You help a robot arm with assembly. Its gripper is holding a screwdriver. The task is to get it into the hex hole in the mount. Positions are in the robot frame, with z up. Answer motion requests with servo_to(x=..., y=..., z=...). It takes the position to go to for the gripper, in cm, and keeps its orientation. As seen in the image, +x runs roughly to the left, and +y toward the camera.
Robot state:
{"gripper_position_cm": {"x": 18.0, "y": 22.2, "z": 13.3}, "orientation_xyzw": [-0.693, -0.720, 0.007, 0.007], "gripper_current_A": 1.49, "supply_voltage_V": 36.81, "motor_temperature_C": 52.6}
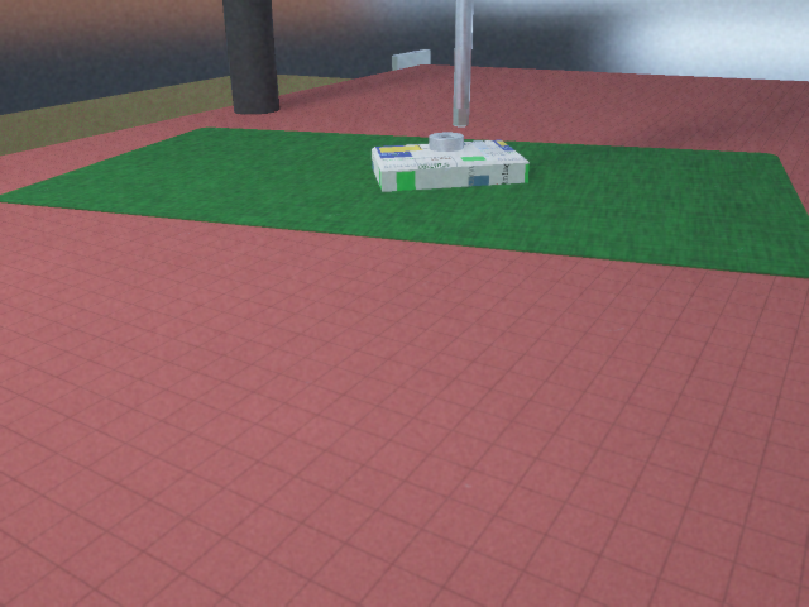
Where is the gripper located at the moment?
{"x": 18.0, "y": 22.2, "z": 13.3}

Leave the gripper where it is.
servo_to(x=18.0, y=22.2, z=13.3)
